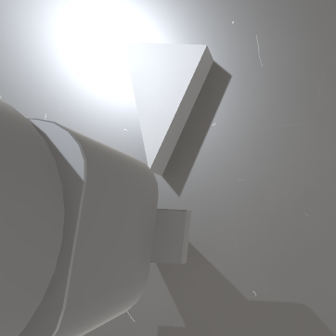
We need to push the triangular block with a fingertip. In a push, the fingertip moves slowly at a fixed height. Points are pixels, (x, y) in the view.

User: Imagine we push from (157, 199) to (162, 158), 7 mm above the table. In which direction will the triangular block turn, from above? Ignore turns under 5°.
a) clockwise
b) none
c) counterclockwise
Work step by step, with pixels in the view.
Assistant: In the view, it goes mostly up.
The center of mass is at (166, 90).
The push's line passes through the center of mass.
Pushing up, through the center of mass, slides it with almost no turn.
Answer: b
